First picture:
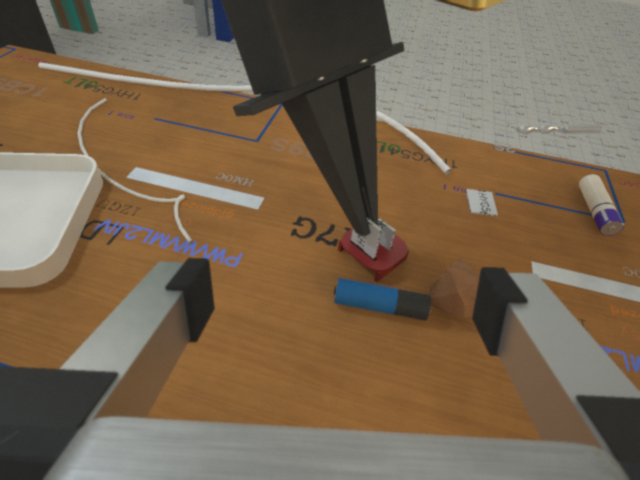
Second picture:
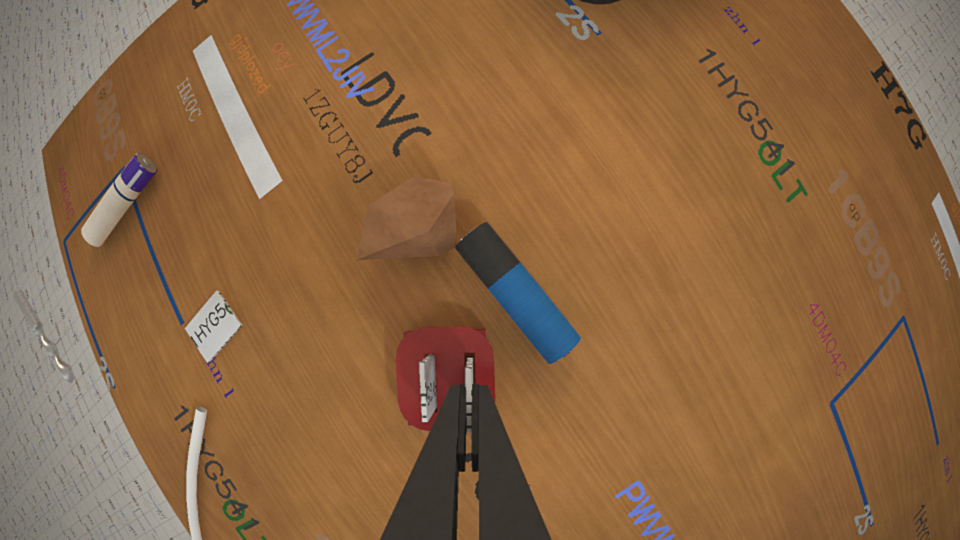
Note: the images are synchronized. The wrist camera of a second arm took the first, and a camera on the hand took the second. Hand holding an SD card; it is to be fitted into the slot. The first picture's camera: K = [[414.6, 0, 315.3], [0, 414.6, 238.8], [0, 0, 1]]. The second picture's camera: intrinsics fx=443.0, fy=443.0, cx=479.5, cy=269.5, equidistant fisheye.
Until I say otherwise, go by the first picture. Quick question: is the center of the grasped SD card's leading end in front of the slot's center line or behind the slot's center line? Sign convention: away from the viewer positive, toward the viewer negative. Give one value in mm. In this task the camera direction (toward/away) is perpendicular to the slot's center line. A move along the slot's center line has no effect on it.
0
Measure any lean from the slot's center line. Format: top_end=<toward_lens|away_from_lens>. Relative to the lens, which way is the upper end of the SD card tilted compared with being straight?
top_end=toward_lens
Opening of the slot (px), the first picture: [363, 249]
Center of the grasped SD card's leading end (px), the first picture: [362, 248]
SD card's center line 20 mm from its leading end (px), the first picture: [366, 231]
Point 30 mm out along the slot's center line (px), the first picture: [370, 221]
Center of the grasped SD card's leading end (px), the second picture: [470, 385]
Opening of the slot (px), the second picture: [470, 383]
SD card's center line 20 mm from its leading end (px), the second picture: [469, 394]
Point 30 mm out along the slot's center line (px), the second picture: [464, 398]
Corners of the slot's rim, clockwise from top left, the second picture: [464, 353], [474, 353], [476, 412], [466, 412]
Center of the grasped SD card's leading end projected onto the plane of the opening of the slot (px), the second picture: [470, 385]
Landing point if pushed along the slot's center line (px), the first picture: [362, 249]
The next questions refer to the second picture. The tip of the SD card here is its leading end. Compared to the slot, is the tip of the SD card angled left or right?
Left.
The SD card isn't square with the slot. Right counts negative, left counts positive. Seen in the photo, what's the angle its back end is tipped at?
-3°
